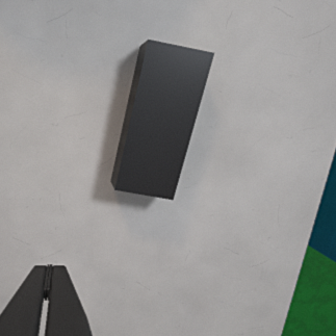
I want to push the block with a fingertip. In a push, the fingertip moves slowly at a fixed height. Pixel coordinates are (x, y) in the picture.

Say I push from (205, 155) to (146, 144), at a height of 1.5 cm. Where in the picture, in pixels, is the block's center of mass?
(156, 124)

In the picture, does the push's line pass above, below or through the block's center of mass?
Below it

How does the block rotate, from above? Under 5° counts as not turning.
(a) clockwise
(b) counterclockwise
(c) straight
a
